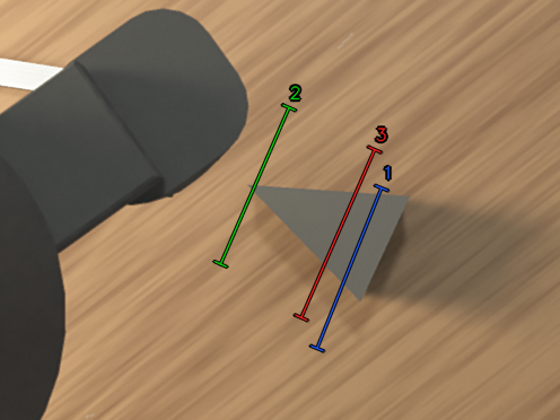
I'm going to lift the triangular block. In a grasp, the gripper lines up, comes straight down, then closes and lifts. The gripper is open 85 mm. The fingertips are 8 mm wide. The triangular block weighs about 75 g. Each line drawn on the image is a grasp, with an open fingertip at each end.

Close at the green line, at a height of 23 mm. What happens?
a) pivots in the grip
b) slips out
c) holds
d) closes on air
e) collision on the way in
c
